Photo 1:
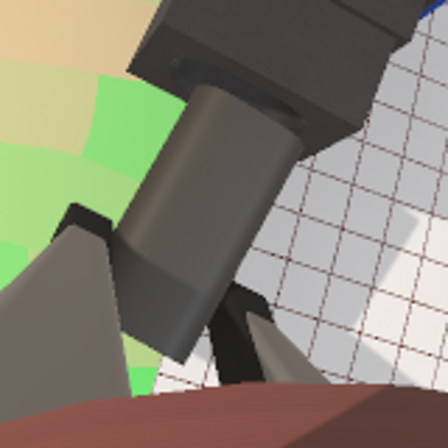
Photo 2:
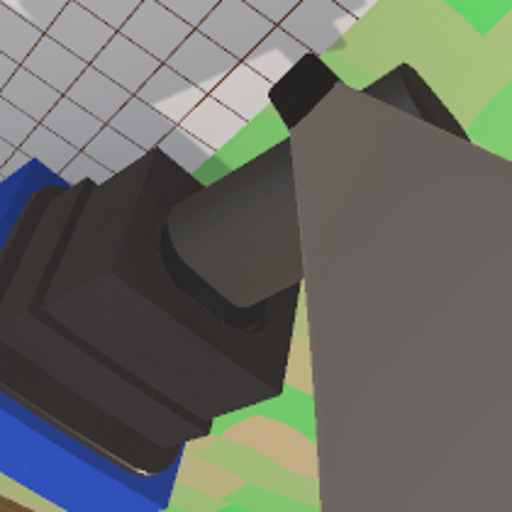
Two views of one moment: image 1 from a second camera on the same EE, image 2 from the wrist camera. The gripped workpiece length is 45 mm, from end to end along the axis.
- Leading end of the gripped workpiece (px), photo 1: [250, 117]
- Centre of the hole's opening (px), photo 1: [237, 98]
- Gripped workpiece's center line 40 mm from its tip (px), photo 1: [141, 311]
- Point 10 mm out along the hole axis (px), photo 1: [215, 145]
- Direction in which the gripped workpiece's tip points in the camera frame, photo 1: [0.50, -0.86, 0.14]
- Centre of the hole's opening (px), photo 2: [218, 270]
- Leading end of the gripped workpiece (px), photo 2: [213, 255]
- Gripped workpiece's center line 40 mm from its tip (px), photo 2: [417, 138]
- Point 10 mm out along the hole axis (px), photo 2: [261, 248]
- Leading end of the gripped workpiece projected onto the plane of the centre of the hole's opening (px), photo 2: [203, 260]
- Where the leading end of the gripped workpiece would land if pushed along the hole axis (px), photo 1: [255, 106]
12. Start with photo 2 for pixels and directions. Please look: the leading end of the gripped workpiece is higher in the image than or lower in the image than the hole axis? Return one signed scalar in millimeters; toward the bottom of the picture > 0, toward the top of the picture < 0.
-3
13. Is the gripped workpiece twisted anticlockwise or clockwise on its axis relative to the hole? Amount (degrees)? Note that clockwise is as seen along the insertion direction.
Clockwise, 1°
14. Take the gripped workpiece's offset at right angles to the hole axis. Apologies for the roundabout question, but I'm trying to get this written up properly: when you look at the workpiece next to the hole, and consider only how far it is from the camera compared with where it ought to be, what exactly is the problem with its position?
It's too close to the camera
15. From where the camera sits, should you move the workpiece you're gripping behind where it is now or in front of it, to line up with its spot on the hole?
Behind
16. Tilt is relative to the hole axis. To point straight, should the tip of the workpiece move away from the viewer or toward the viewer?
away
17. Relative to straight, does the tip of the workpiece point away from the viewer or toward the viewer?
toward
